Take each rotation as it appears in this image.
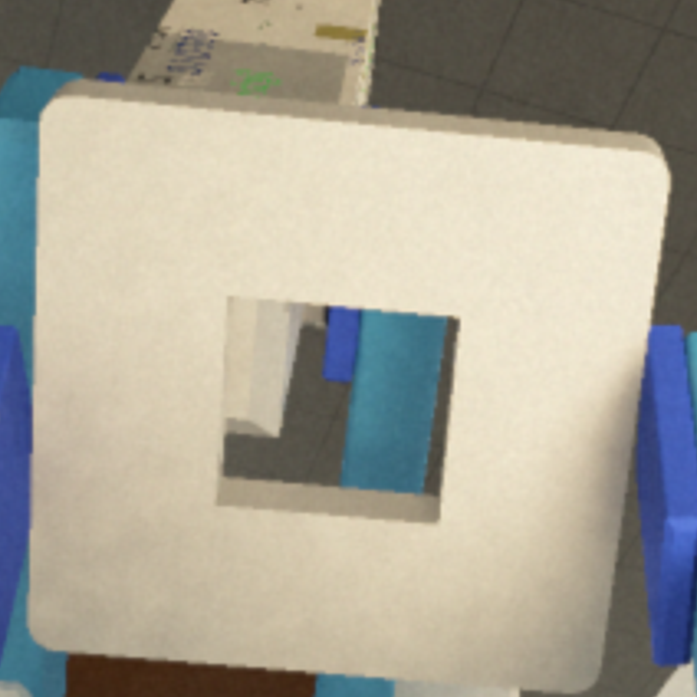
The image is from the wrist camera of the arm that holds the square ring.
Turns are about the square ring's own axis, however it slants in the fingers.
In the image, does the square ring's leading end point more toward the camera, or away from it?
Away
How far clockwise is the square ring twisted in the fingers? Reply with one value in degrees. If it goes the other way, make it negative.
6
